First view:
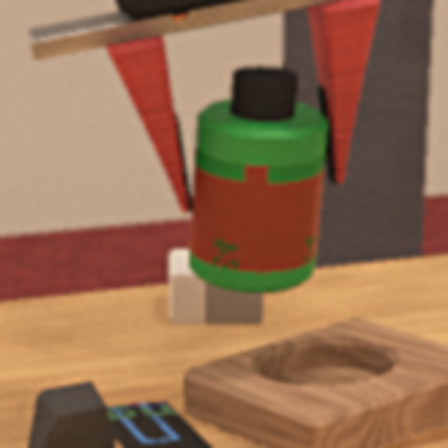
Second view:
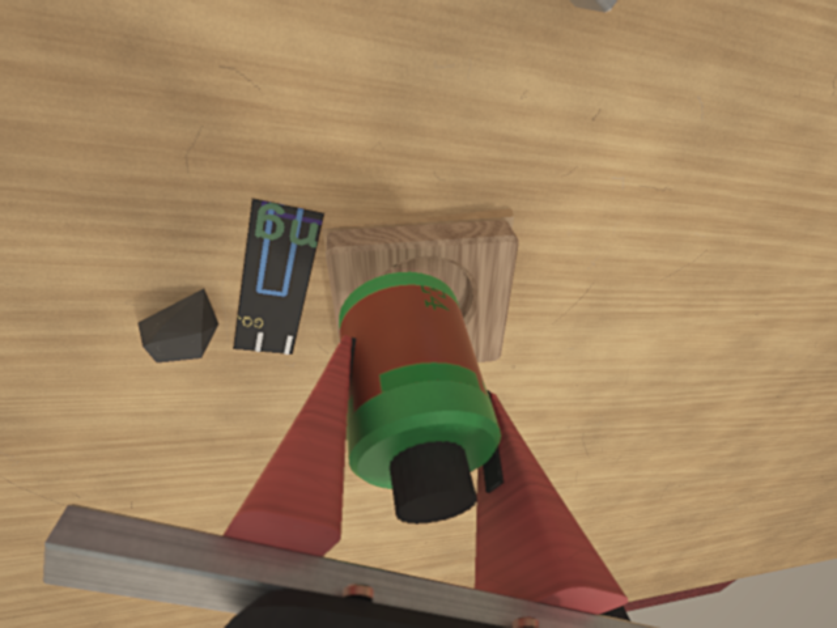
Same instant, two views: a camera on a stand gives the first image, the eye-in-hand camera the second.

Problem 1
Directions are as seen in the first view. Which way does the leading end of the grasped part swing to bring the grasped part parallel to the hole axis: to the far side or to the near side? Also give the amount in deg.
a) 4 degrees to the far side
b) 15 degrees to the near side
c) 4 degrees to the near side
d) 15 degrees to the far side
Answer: c
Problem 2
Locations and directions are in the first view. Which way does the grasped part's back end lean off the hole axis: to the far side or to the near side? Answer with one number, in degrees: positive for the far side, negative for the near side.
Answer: -4
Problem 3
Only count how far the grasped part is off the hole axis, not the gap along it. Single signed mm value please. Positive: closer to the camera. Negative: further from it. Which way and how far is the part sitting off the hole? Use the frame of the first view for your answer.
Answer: -7
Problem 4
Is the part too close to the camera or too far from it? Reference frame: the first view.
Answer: Too far
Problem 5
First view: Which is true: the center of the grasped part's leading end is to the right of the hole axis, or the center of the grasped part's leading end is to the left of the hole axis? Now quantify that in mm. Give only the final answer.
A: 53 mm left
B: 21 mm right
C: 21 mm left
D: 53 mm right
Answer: C
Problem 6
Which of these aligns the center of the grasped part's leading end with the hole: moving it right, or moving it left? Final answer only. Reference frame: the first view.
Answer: Right
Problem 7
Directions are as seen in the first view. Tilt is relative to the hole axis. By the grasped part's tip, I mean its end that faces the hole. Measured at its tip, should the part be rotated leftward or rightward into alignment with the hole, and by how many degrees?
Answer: Rightward, 7°
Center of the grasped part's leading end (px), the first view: (250, 272)
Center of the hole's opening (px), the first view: (325, 360)
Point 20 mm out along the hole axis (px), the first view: (322, 299)
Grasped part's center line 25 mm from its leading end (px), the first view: (256, 196)
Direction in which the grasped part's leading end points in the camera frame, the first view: [-0.02, 0.91, 0.42]
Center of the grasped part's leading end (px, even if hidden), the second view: (398, 312)
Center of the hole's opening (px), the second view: (424, 304)
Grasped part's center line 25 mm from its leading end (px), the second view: (410, 374)
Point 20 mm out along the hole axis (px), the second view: (431, 336)
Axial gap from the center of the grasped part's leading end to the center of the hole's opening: 28 mm
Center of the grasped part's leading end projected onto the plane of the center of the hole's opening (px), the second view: (391, 266)
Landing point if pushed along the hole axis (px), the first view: (255, 356)
